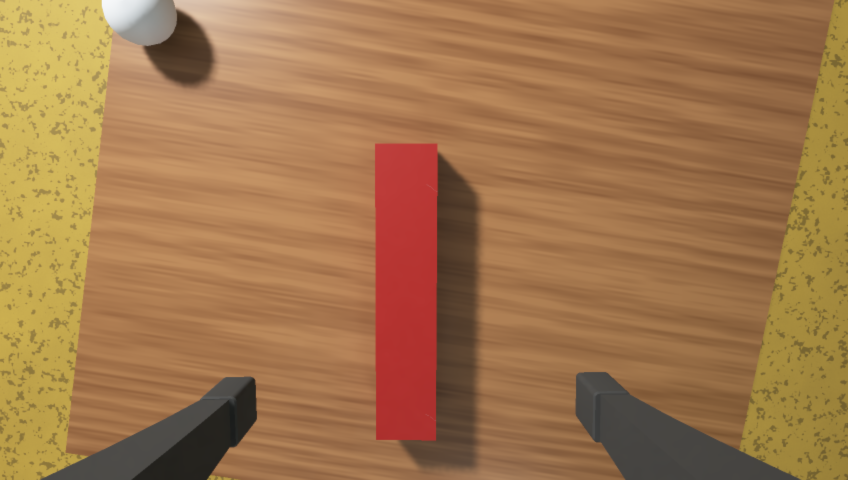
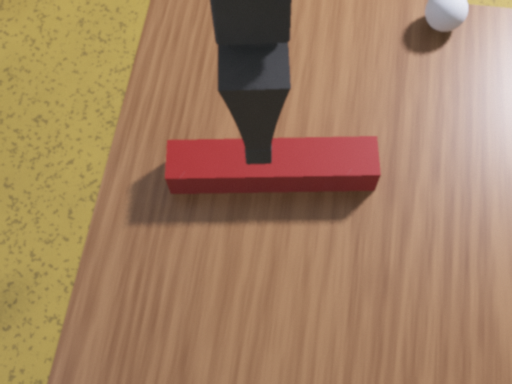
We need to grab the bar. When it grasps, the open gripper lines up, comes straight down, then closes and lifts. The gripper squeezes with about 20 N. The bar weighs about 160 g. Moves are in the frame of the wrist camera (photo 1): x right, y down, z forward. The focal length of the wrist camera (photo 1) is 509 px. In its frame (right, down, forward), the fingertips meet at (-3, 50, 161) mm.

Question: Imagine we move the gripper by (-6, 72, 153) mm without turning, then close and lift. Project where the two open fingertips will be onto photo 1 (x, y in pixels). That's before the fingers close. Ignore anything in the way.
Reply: (328, 438) and (492, 435)

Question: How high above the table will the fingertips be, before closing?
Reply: 11 mm

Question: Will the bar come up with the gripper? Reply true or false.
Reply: false
